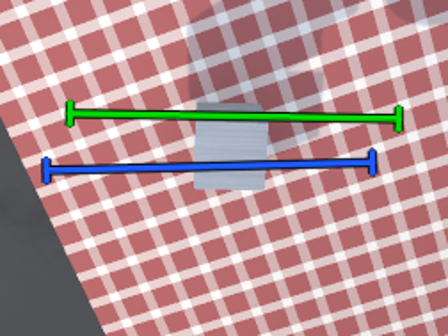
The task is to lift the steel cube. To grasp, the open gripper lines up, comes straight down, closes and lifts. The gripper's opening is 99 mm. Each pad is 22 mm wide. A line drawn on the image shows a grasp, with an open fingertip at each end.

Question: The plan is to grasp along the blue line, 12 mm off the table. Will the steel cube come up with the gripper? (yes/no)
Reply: yes
